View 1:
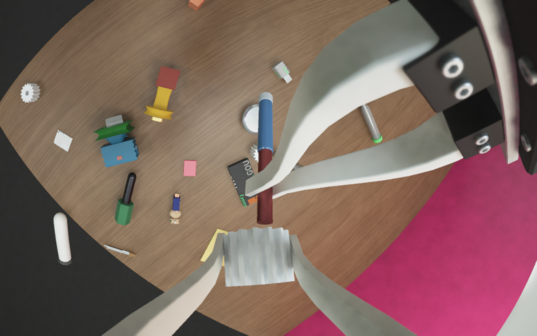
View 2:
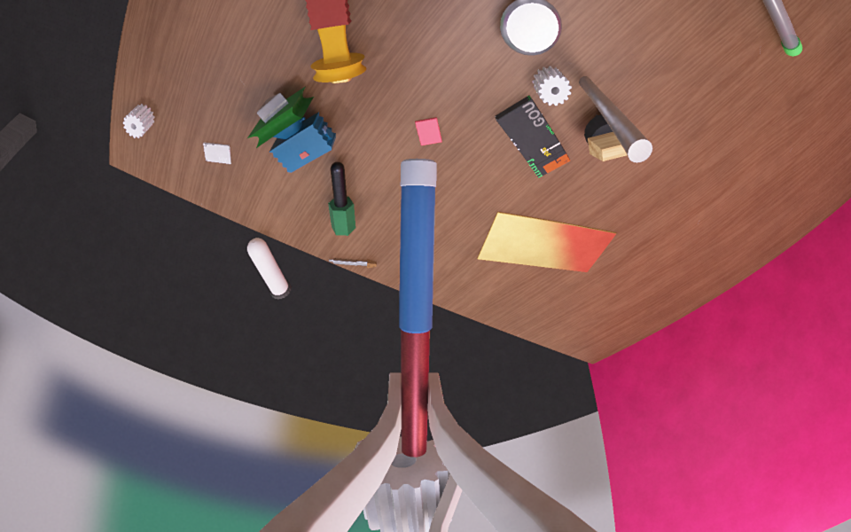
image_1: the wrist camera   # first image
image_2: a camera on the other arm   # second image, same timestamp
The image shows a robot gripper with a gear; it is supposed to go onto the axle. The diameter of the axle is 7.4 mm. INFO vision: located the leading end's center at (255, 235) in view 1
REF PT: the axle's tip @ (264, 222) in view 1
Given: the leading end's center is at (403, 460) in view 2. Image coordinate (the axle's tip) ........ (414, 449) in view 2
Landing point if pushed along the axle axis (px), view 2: (402, 445)
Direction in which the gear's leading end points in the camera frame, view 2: [-0.06, -1.00, -0.08]
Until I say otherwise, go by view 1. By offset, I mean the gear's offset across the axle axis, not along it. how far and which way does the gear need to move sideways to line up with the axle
4.1 mm right
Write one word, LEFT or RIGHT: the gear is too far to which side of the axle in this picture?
LEFT
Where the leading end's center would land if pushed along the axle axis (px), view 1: (256, 222)
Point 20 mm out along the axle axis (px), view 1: (264, 265)
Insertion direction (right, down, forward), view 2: [0.02, -0.99, -0.12]
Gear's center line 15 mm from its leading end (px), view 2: (407, 495)
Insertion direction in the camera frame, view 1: [0.00, -0.87, 0.49]
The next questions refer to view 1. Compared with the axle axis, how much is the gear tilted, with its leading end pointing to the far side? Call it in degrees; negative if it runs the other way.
-0.1
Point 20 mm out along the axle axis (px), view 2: (413, 497)
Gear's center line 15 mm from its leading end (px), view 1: (258, 267)
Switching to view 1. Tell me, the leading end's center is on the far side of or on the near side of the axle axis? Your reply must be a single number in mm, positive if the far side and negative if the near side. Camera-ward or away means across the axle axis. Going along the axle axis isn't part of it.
+0.3
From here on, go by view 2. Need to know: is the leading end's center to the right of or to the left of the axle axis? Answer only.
Left
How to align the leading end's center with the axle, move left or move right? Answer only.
Right
